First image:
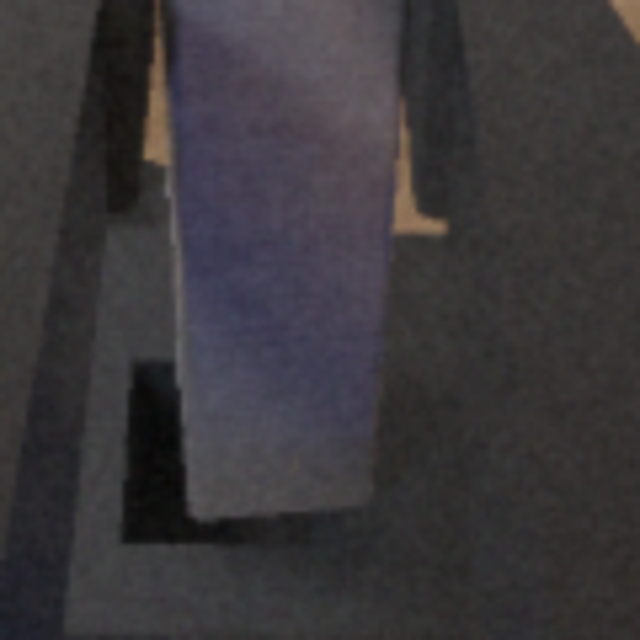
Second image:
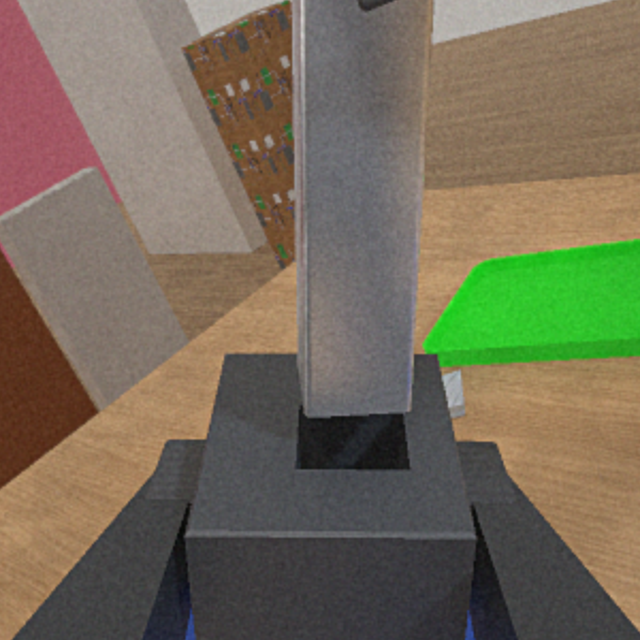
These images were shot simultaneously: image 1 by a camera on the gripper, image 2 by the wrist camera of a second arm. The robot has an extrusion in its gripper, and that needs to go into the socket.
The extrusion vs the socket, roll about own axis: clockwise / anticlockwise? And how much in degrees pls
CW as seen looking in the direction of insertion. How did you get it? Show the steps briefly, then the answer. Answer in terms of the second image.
Across its leading end, its midline runs from (300, 388) to (402, 383)
Matched to the socket, that would run from (300, 385) to (403, 386)
So it's rolled about 6° anticlockwise
Answer: Anticlockwise, 6°
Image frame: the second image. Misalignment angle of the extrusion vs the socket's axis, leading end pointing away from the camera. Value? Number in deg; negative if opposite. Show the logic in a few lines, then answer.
If it were straight, the extrusion would be seen about 57° from end-on
It's seen about 57° from end-on
Its rear end leans 57 - 57 = 0°
Answer: 0
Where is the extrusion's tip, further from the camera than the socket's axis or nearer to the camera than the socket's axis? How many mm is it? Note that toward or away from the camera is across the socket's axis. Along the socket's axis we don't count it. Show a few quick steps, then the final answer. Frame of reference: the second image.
The second image: leading end at (352, 385), socket at (351, 435)
The first image: leading end at (272, 422), socket at (217, 450)
Let g be the gap along the axis, d the offset away from the second image's camera, and s the offset to the right in the second image
s ≈ -0.1 mm
In the second image it looks 7.2 mm out along the axis: 0.81 g + 0.59 d = 7.2
In the first image it looks 4.7 mm across the axis (right is positive): 1.0 d - 0.09 s = 4.7
Solving: g = 5.5 mm, d = 4.7 mm
Answer: Further, 4.7 mm
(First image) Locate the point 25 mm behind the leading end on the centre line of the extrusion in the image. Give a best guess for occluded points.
(273, 268)
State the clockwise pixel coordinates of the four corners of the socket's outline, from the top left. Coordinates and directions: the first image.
(131, 360), (309, 364), (310, 547), (120, 543)
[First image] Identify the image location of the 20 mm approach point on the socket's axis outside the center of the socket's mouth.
(214, 335)
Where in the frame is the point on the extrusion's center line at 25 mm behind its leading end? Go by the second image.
(354, 226)
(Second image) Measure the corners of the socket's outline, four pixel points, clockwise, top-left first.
(299, 404), (402, 405), (410, 470), (295, 469)
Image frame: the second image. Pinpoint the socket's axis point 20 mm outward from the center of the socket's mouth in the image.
(354, 313)
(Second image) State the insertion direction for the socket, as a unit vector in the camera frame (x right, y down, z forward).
[0.00, 0.88, 0.47]
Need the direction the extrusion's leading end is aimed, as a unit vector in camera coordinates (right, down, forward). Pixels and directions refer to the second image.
[0.00, 0.88, 0.47]
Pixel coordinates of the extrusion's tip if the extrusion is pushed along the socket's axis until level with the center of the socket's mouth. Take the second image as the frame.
(351, 417)
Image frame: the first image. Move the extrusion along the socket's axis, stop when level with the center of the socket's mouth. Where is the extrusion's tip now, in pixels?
(272, 452)
